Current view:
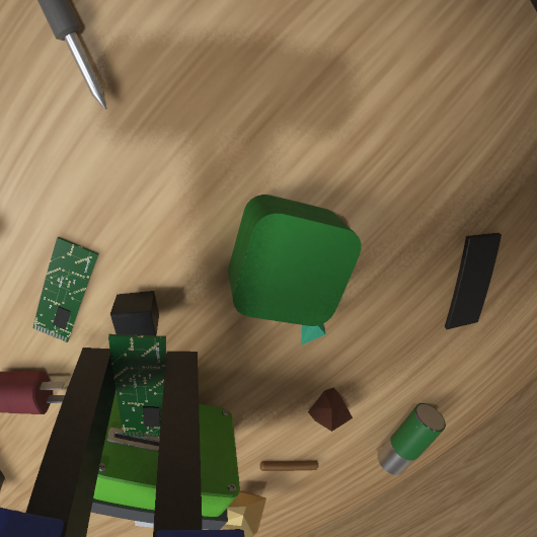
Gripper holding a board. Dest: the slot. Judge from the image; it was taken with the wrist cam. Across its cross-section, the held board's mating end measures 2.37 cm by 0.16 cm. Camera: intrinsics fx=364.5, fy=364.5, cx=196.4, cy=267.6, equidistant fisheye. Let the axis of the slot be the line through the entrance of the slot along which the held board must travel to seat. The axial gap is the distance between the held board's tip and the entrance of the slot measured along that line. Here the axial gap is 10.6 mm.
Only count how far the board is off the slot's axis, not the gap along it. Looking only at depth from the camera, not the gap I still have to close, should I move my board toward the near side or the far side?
Toward the far side.

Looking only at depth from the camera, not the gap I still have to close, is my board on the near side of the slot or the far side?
It's on the near side.

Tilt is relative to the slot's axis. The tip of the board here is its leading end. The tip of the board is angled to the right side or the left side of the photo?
It is angled to the right side.

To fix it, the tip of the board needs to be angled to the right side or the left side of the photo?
It needs to be angled to the left side.

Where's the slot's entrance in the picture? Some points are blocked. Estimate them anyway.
[137, 439]

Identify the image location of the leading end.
[146, 435]

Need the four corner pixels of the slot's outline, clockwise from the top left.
[115, 432], [159, 441], [159, 445], [114, 436]

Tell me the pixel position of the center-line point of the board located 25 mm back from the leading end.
[142, 404]

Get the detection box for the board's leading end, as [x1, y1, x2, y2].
[123, 433, 168, 437]

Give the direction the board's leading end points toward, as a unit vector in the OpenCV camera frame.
[-0.03, 0.90, 0.43]

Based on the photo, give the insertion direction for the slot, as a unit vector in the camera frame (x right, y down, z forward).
[-0.28, 0.85, 0.44]

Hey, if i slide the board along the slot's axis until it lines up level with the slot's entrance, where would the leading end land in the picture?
[142, 446]

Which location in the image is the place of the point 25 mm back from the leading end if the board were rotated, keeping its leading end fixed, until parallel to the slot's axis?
[156, 406]
